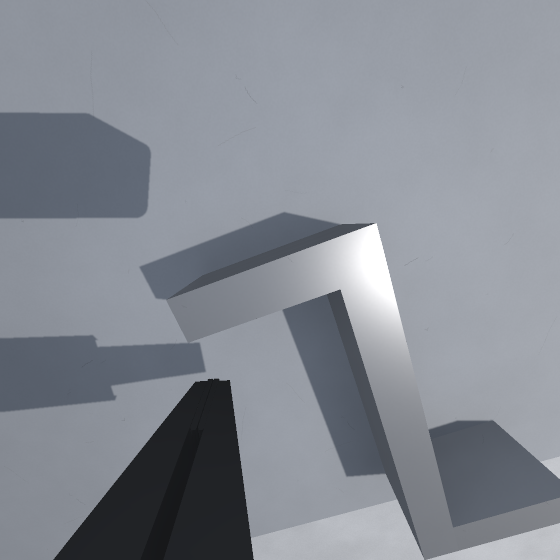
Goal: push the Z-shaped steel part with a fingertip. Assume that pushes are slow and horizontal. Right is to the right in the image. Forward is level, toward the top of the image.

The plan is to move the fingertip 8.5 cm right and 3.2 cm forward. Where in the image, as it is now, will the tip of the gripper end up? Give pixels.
(447, 312)

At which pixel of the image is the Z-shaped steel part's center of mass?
(382, 392)

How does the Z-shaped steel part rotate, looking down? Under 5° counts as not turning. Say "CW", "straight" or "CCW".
CW

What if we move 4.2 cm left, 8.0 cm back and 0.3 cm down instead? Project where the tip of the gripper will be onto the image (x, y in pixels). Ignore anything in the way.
(141, 532)

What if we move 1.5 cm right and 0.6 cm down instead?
(255, 381)

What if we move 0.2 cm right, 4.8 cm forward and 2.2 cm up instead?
(189, 290)
